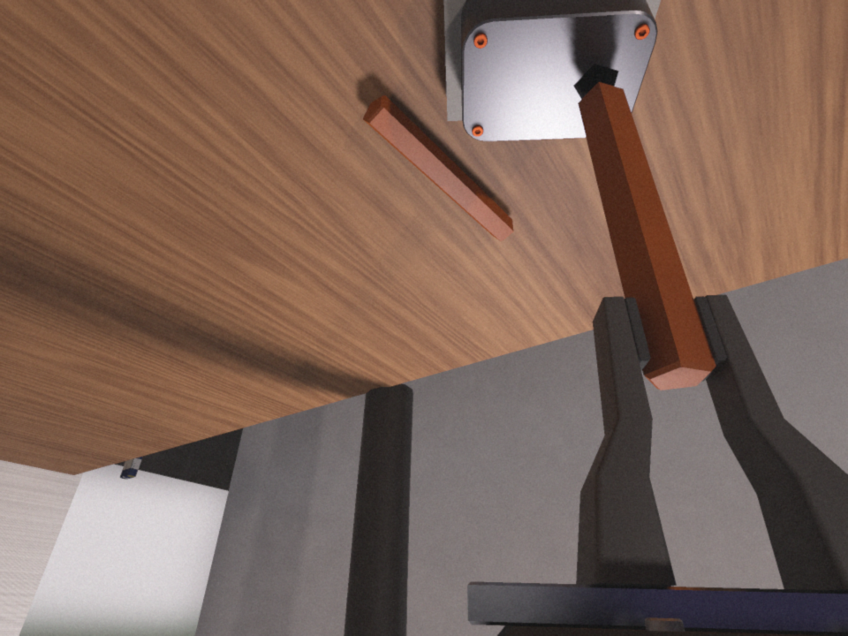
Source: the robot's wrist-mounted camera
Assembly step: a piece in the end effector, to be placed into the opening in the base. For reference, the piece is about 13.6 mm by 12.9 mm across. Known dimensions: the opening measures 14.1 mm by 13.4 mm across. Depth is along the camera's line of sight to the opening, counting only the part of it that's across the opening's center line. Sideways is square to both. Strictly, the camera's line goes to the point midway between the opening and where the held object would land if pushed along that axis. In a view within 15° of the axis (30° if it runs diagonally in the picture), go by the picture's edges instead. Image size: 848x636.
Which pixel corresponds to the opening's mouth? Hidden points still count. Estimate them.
[596, 84]

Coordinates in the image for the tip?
[600, 100]

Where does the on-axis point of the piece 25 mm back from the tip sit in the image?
[615, 152]

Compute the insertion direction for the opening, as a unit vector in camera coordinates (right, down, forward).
[0.03, -0.85, 0.53]

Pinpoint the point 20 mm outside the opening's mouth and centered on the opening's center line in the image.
[607, 123]

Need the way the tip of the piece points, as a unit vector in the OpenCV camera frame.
[0.02, -0.85, 0.53]

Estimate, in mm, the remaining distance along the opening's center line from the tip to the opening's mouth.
8.2 mm

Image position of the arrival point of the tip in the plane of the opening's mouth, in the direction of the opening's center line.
[595, 85]

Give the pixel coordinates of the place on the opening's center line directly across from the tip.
[600, 99]
